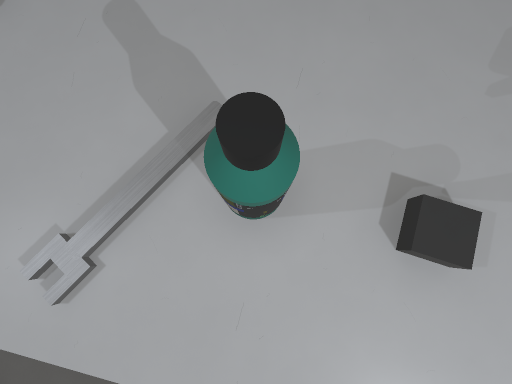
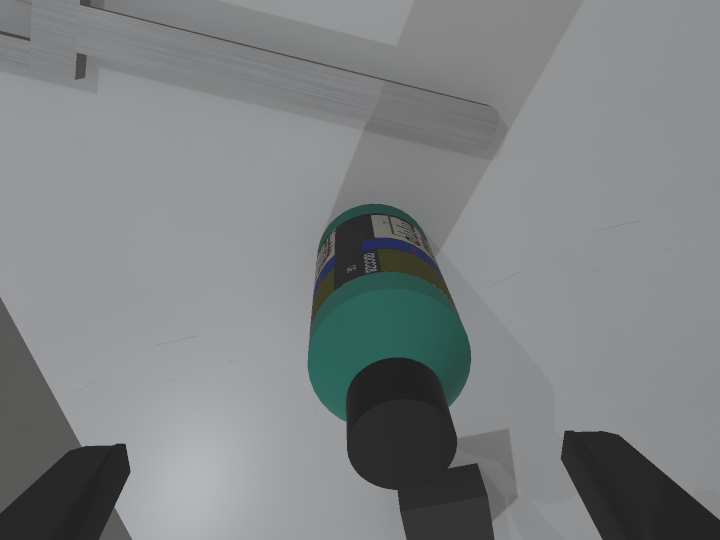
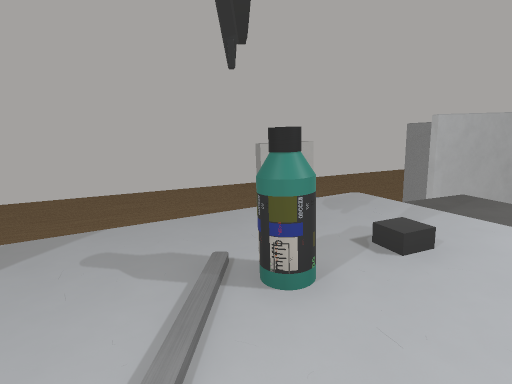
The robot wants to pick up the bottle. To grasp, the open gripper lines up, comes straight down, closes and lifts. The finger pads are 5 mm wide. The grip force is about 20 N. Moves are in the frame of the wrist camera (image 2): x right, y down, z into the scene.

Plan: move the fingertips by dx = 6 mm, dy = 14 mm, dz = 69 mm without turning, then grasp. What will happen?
It's held firmly, and lifts cleanly.

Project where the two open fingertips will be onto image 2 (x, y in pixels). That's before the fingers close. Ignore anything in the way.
(250, 427) and (495, 420)

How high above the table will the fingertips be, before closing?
127 mm

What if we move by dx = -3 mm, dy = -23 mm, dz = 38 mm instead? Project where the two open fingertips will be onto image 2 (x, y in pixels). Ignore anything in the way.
(181, 294) and (487, 287)

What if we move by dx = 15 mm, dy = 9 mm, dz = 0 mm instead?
(232, 517) and (663, 503)

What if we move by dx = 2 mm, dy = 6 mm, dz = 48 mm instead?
(218, 417) and (500, 410)

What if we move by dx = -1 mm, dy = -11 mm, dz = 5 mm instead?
(134, 376) and (546, 365)
